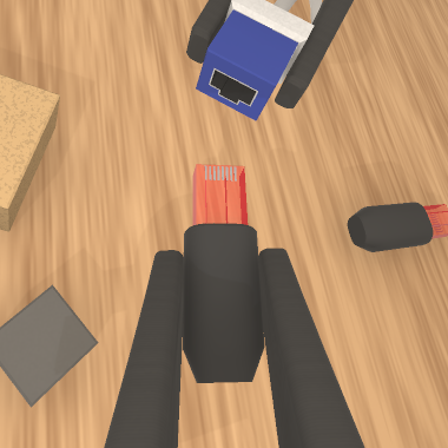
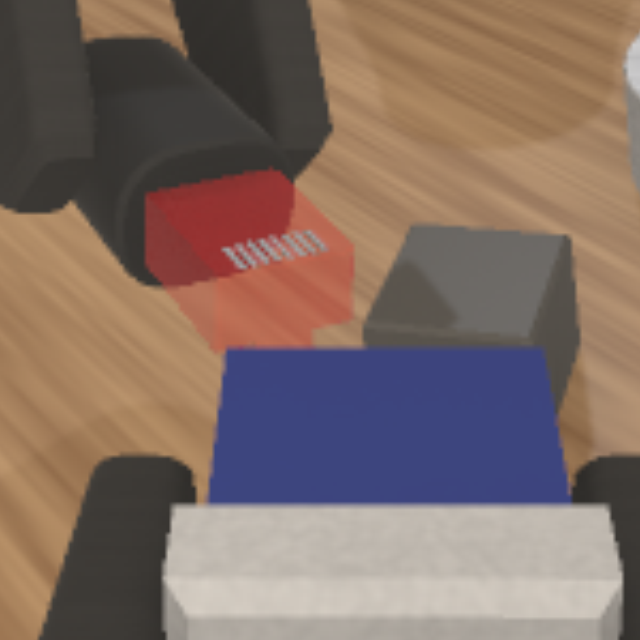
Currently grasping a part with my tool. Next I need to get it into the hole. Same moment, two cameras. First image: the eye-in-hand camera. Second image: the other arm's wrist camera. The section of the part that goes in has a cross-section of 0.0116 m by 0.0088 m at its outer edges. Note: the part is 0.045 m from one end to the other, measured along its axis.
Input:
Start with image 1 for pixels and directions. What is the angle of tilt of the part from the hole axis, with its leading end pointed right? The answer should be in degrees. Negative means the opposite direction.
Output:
-27.6
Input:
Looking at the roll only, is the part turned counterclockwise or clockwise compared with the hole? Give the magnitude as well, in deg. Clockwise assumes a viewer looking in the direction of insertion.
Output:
Counterclockwise, 2.5°
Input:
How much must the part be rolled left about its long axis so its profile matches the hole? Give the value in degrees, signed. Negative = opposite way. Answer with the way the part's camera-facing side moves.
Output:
-2.5
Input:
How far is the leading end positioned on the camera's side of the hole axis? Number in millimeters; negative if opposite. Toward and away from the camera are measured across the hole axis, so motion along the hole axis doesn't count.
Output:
-1.1
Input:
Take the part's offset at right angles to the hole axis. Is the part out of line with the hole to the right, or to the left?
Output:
right
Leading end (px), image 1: [218, 169]
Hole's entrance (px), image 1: [232, 87]
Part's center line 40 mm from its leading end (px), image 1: [223, 354]
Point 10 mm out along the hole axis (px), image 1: [216, 115]
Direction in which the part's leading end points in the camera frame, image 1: [-0.02, -0.87, 0.49]
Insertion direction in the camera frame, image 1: [0.44, -0.74, 0.51]
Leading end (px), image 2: [287, 300]
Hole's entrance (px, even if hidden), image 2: [383, 471]
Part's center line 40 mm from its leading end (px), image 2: [107, 100]
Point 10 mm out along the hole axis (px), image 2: [380, 380]
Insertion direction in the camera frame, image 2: [-0.01, 0.35, -0.94]
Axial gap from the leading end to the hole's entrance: 22.5 mm
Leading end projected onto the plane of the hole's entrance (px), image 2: [274, 489]
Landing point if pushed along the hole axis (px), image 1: [254, 102]
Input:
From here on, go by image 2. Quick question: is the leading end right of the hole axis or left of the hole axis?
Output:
Left
